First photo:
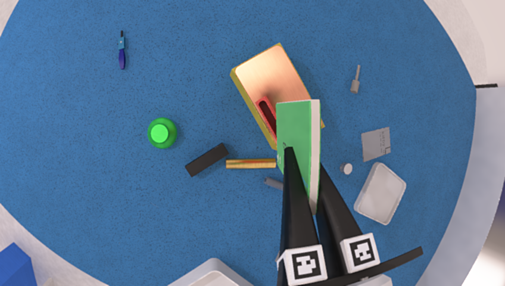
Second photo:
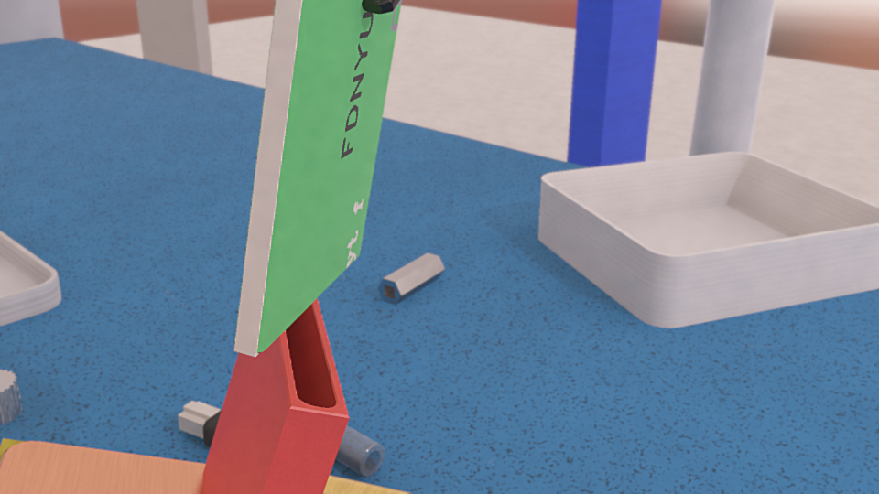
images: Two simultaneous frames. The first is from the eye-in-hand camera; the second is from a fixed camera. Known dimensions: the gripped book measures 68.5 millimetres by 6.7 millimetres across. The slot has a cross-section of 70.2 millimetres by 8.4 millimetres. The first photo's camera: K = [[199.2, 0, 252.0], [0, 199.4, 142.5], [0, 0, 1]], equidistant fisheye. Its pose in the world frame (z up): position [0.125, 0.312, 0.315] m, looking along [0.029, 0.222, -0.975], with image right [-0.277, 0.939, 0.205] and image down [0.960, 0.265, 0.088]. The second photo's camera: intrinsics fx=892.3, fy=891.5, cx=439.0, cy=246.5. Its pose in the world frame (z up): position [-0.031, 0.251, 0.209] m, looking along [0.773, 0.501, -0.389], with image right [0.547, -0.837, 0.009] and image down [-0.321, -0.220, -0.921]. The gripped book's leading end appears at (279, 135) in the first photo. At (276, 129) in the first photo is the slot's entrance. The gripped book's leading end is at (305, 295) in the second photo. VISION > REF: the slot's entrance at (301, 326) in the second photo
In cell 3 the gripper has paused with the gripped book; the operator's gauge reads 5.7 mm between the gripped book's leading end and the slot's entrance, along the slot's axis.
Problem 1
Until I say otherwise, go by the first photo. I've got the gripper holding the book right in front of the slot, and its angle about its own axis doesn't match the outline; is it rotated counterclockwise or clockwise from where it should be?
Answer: It's rotated 27° clockwise from where it should be.
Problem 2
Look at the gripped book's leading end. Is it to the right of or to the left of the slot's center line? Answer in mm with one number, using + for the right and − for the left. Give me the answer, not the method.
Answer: 3.0
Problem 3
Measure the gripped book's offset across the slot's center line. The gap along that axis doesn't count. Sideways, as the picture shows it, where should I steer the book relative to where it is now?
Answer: Further left
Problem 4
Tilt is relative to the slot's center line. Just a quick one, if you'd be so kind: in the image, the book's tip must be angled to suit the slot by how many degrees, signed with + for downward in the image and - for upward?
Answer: -4°
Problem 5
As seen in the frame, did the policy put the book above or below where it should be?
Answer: Below
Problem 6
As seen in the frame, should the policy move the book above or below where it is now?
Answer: Above
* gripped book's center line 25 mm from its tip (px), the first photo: (284, 138)
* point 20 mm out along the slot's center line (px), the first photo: (277, 133)
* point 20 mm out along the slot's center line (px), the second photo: (325, 251)
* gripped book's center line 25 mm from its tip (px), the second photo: (319, 198)
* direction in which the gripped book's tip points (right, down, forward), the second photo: [-0.18, 0.92, 0.34]
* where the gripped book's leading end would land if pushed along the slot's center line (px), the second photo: (298, 315)
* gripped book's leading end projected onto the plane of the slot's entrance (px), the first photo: (279, 134)
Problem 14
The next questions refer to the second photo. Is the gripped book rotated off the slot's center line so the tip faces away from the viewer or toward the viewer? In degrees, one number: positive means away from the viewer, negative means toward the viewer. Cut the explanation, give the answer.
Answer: 2
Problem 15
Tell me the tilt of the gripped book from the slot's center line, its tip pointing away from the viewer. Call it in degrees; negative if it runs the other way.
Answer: 2
